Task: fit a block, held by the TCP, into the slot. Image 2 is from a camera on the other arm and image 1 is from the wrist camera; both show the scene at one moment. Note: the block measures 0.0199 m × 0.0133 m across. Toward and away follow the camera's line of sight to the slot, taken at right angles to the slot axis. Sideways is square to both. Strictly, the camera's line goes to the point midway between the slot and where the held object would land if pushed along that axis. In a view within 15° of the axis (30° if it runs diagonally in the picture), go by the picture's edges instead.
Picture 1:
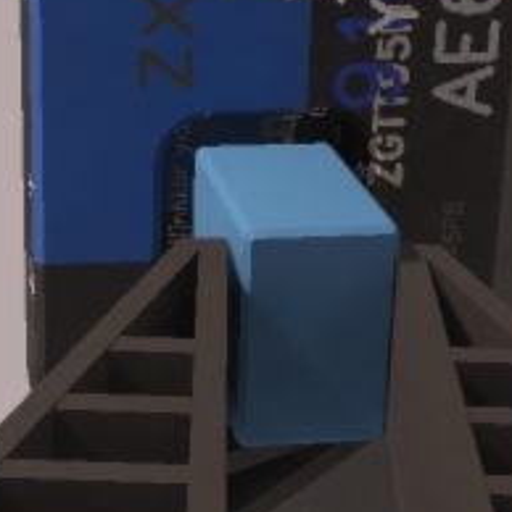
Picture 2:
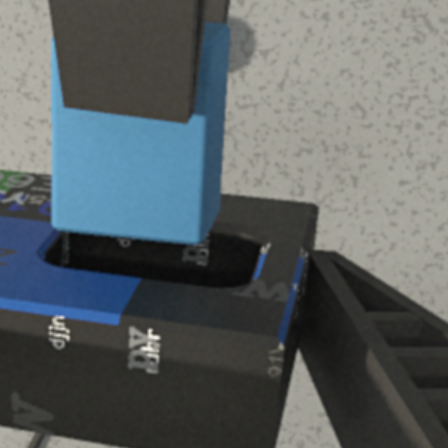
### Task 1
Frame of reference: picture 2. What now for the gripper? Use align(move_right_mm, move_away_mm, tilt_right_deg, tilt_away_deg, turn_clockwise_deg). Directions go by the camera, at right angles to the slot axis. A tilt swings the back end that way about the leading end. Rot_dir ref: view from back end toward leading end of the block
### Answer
align(2.5, 0.7, 1, -1, 0)
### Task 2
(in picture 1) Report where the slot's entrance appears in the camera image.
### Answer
[264, 249]
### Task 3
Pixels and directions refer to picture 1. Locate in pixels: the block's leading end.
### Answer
[260, 241]
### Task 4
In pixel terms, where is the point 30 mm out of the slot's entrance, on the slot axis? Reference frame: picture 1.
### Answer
[330, 376]
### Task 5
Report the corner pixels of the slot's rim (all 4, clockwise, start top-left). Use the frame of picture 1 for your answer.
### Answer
[163, 121], [374, 116], [359, 368], [160, 377]
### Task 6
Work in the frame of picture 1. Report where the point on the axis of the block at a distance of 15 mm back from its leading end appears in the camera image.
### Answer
[293, 297]
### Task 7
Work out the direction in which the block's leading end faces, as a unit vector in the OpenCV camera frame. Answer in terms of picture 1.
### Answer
[-0.15, -0.36, 0.92]
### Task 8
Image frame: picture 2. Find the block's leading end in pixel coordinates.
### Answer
[137, 221]
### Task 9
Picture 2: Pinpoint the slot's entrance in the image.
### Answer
[155, 245]
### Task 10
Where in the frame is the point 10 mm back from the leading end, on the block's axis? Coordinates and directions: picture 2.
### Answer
[139, 148]
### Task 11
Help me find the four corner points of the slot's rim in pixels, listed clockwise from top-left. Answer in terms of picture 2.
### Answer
[78, 208], [267, 229], [246, 289], [34, 261]
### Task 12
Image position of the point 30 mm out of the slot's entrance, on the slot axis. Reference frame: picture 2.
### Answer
[167, 17]
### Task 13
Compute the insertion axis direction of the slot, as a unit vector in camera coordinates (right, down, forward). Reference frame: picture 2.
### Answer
[0.00, 0.90, 0.43]
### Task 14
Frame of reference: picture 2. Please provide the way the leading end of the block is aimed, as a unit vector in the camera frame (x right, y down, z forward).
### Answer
[0.01, 0.91, 0.41]
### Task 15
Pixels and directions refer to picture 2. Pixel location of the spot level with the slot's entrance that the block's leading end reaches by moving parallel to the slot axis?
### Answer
[136, 246]
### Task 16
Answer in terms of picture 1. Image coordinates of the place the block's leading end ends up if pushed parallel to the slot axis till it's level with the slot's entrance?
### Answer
[253, 228]
